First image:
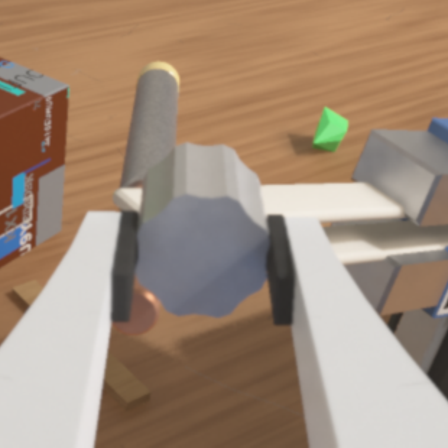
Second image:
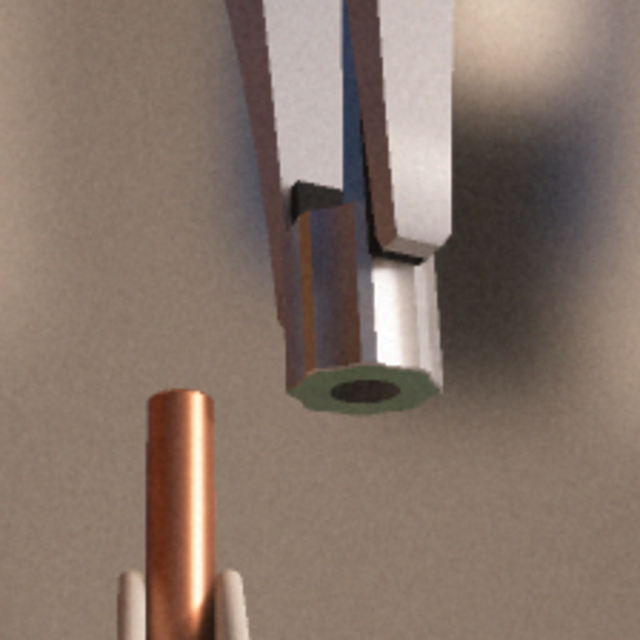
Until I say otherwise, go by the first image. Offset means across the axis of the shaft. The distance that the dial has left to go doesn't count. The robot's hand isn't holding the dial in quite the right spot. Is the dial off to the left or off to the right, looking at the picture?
It's off to the right.
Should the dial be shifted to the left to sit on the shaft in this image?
Yes
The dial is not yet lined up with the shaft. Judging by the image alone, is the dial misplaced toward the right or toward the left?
Toward the right
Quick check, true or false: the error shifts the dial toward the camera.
True
